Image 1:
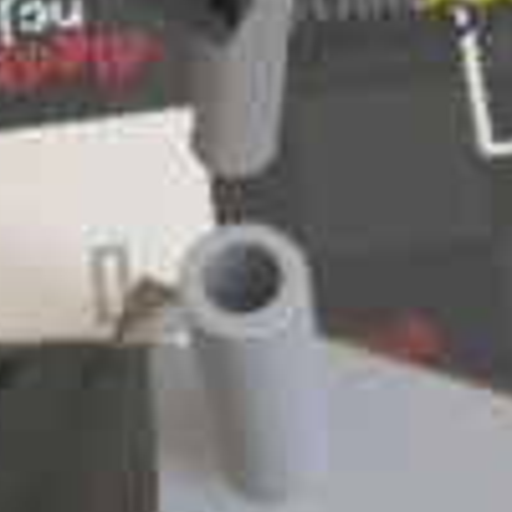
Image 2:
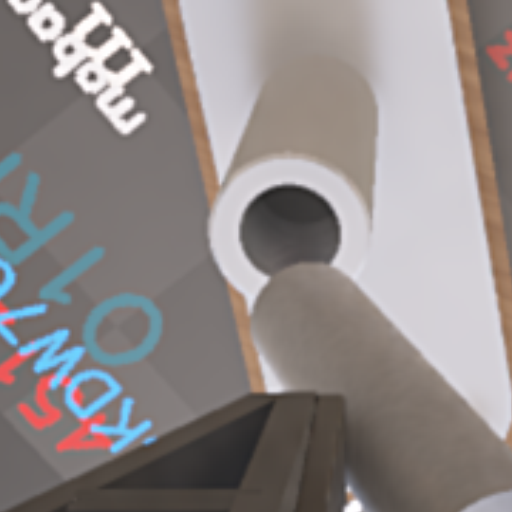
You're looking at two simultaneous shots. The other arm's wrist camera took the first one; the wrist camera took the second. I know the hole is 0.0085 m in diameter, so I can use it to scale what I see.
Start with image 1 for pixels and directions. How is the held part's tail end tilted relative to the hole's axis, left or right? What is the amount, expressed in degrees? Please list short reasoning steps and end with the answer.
Tip at (232, 145)
10 mm back along its center line: (239, 70)
If it were straight, that would be at (223, 92)
The difference has a component of 20.0 px right
At about 10.7 px/mm, that's 20.0 / 10.7 = 1.9 mm
Its tail end leans asin(1.9 / 10) = 11° that way, so its tip points left
Final answer: 11° right
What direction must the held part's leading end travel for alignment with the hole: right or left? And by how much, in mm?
1.4 mm left
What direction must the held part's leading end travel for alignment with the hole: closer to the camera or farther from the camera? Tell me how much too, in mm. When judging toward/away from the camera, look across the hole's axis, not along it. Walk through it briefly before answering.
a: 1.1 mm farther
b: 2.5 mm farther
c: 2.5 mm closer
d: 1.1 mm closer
Image 1: tip at (232, 145), hole at (242, 278)
Image 2: tip at (308, 319), hole at (290, 233)
Let g be the gap along the axis, d the offset away from image 1's camera, and s the offset to the right in image 1
s ≈ 1.4 mm
In image 1 it looks 12.8 mm out along the axis: 0.46 g + 0.89 d = 12.8
In image 2 it looks 5.5 mm out along the axis: 0.29 g - 0.78 d + 0.56 s = 5.5
Solving: g = 23.0 mm, d = 2.5 mm
Final answer: c
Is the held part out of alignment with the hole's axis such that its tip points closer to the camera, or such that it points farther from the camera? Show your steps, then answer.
Tip at (232, 145)
10 mm back along its center line: (239, 70)
If it were straight, that would be at (223, 92)
The difference has a component of 20.8 px farther from the camera
At about 9.13 px/mm, that's 20.8 / 9.13 = 2.3 mm
Its tail end leans asin(2.3 / 10) = 13° that way, so its tip points closer to the camera
Final answer: Closer
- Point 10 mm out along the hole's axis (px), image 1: (234, 233)
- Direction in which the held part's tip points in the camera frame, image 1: [-0.15, 0.66, 0.74]
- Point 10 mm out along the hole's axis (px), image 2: (282, 269)
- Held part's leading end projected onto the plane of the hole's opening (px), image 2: (323, 227)
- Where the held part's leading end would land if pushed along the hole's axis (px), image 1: (251, 255)
